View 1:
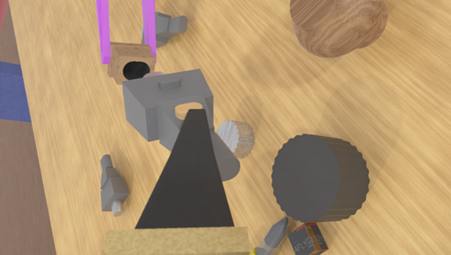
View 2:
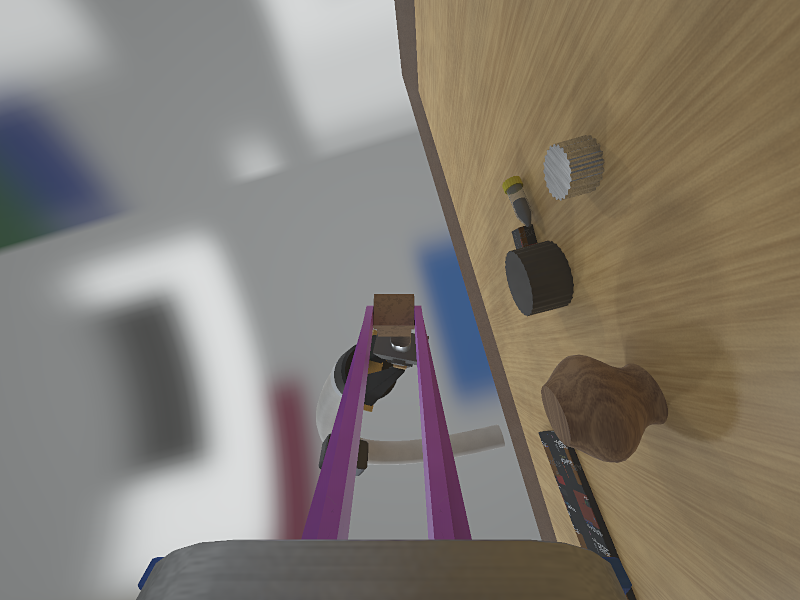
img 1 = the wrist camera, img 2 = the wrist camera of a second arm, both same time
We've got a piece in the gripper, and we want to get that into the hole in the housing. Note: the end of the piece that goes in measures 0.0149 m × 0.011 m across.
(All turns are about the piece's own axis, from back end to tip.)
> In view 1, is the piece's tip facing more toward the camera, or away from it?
Away
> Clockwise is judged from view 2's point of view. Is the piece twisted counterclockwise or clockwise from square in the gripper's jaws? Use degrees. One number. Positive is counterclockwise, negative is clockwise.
0
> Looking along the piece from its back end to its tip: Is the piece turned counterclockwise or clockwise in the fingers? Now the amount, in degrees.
0°
